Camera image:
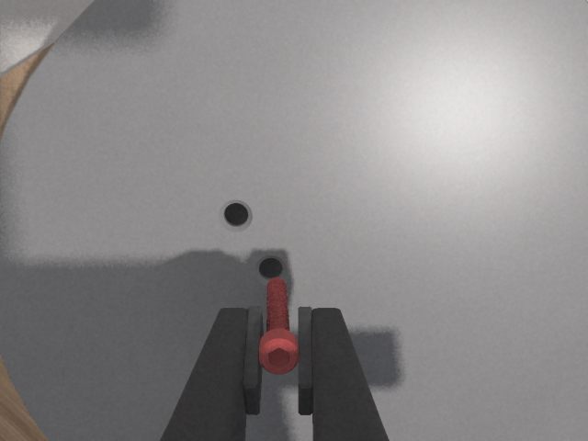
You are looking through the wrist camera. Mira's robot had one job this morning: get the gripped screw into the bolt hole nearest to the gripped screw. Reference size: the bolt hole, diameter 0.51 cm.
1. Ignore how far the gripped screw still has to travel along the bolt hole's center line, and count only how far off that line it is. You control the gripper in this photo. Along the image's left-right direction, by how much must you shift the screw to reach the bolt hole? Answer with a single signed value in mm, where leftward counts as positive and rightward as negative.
+1.4 mm
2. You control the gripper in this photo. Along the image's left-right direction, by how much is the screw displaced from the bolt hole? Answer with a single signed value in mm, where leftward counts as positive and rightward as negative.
-1.4 mm
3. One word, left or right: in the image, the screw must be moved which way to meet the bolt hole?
left
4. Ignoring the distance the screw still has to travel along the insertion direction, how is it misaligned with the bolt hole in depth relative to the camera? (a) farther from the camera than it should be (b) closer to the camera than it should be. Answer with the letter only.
a
